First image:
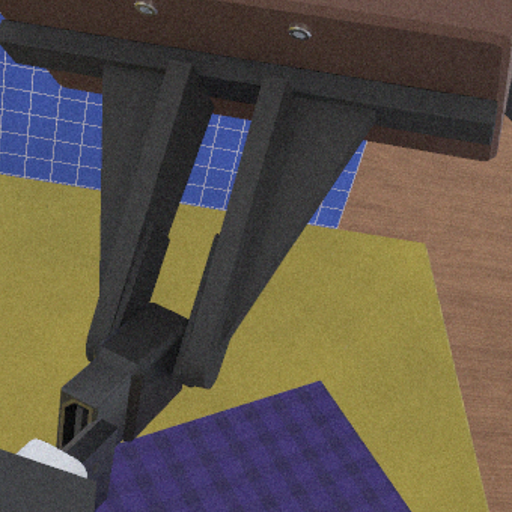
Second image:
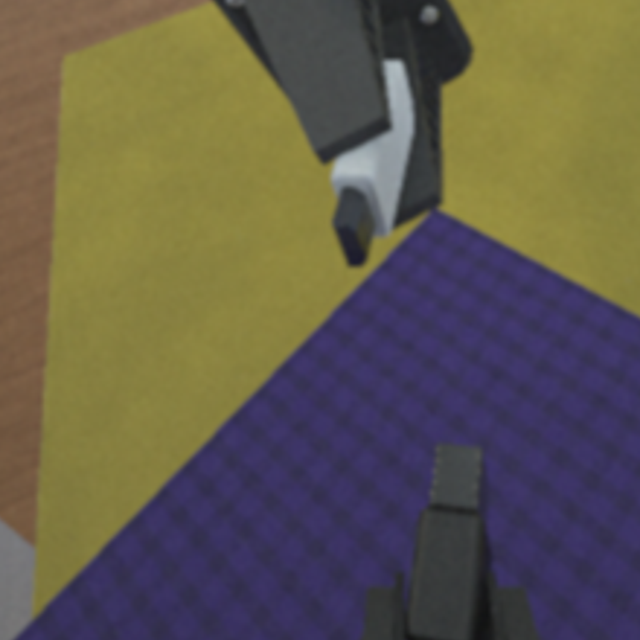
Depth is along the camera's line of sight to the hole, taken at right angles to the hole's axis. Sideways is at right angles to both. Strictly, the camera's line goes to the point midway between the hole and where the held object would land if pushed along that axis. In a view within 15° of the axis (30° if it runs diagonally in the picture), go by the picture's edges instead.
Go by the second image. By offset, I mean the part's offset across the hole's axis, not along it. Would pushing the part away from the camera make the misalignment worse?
No

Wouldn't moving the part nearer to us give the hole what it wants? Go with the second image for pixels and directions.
No

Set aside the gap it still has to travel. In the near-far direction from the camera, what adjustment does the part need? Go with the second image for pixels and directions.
Move it farther from the camera.

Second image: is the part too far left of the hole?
yes

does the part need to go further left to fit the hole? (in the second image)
no

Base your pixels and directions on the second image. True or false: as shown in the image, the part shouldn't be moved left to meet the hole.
True
